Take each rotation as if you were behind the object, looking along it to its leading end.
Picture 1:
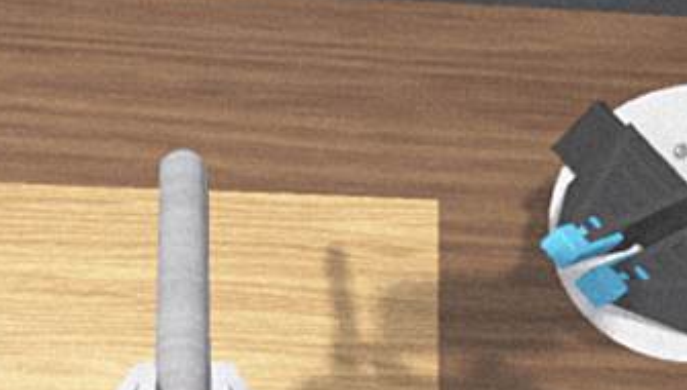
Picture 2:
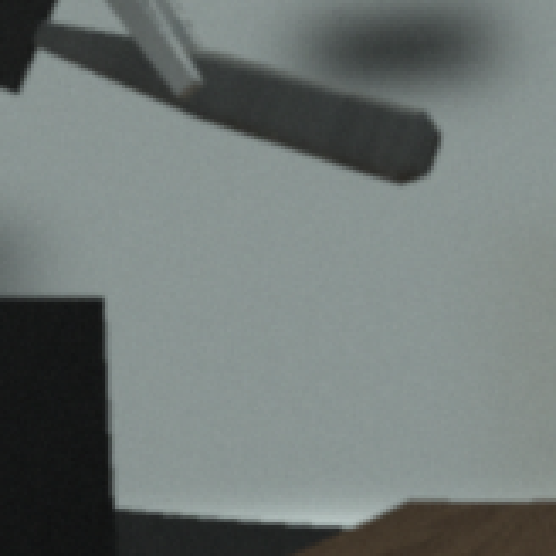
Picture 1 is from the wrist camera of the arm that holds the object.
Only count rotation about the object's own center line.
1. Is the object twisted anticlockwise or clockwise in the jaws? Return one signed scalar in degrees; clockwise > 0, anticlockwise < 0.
-6.9
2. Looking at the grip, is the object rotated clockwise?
No
